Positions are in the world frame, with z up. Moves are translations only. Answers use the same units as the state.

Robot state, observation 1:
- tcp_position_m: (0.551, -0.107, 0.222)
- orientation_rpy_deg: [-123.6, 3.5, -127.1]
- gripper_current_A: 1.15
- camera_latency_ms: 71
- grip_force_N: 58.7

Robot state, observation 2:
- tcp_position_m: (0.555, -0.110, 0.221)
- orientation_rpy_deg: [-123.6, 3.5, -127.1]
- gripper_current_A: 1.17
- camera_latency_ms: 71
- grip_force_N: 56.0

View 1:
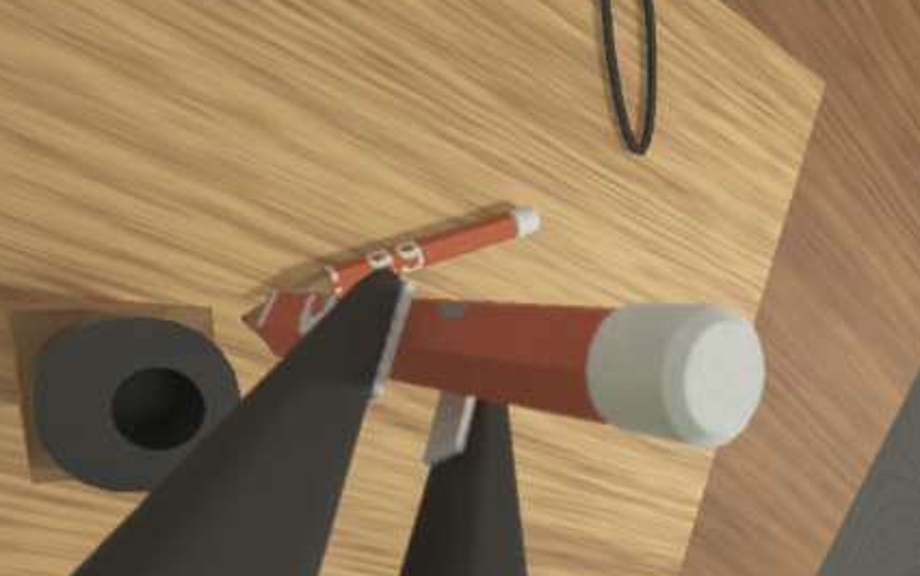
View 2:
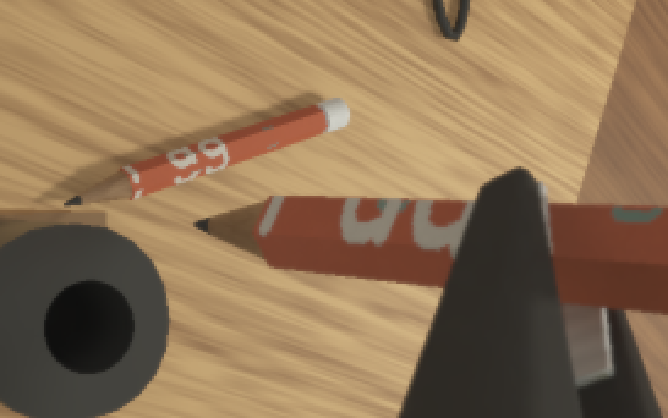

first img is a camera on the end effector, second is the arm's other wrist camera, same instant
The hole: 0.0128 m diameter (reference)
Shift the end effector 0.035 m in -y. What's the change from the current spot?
(0.000, -0.035, 0.000)
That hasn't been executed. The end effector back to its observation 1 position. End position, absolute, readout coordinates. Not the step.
(0.551, -0.107, 0.222)
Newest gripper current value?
1.17 A
